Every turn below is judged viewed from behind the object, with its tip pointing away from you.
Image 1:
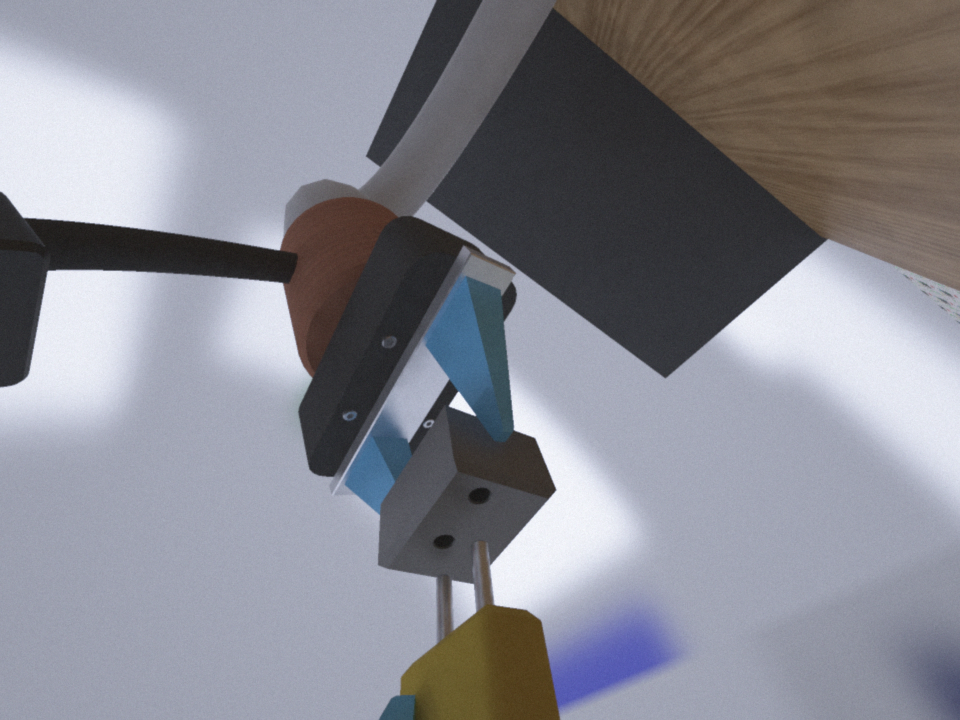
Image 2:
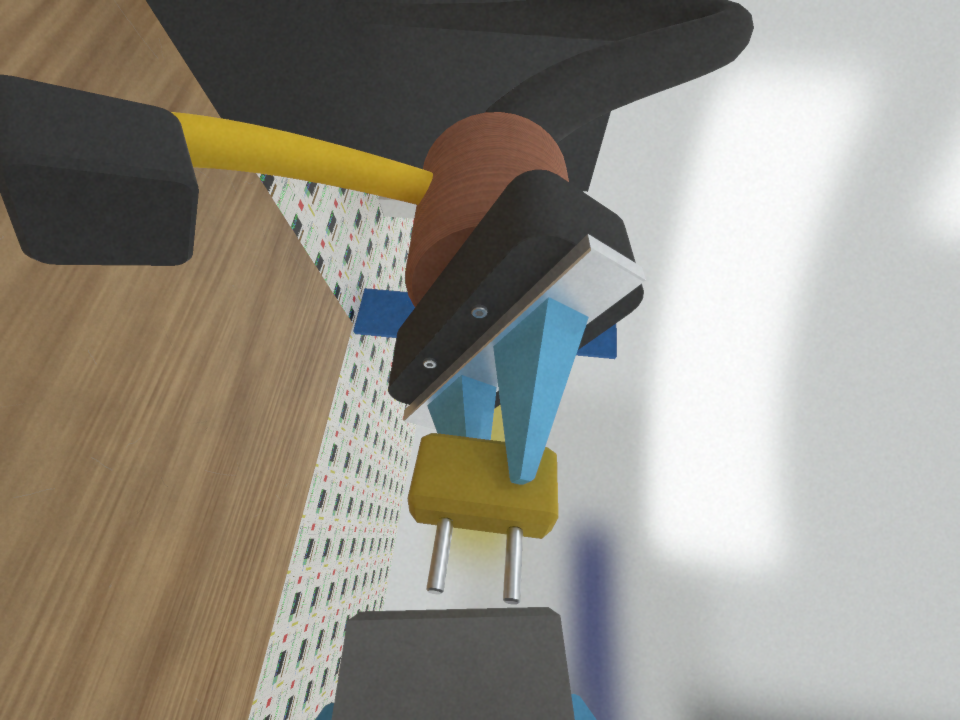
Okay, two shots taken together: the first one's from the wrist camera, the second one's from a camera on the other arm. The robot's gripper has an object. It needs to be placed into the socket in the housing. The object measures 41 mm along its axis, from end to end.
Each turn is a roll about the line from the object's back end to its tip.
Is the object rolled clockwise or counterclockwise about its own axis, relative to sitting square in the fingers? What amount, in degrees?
29.4 deg clockwise
